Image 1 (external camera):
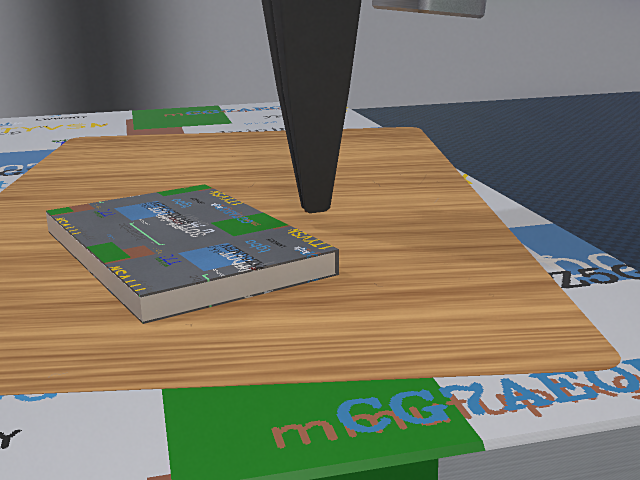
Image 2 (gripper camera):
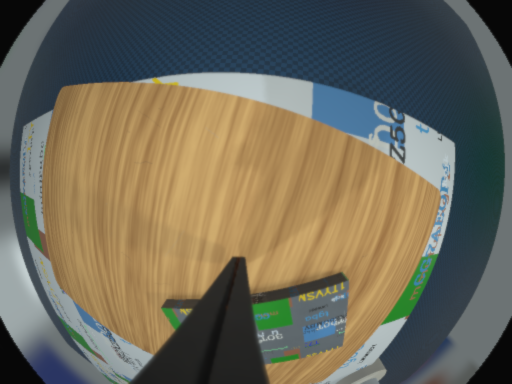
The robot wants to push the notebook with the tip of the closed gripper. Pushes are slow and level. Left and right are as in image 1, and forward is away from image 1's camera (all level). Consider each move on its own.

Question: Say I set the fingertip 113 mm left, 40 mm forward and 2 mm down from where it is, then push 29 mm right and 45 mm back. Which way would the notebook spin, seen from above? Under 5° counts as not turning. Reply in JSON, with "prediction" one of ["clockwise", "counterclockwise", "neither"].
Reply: {"prediction": "neither"}

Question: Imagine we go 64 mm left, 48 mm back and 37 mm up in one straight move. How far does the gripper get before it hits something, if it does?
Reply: All the way

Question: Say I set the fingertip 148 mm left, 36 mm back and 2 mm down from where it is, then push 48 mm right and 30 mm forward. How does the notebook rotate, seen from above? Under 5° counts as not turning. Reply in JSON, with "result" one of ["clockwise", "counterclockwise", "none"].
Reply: {"result": "clockwise"}

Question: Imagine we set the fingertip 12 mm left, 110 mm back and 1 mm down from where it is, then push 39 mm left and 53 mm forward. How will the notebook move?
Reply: It slides along with almost no turn.

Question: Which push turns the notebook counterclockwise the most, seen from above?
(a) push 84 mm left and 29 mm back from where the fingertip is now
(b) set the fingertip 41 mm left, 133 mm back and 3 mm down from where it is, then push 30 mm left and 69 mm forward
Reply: (a)

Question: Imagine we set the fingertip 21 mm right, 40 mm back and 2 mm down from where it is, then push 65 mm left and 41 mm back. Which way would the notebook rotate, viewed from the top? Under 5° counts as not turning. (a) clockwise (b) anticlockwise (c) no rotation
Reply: a
